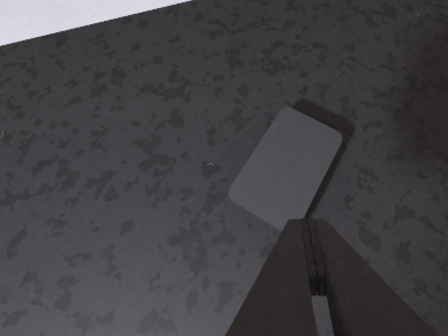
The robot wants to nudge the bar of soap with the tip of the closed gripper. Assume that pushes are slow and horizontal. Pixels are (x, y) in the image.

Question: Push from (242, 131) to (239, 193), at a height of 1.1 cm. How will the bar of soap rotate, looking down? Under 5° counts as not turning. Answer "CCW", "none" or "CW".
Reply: CCW

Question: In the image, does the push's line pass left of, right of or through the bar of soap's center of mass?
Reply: Left of it

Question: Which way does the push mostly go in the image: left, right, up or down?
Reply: down
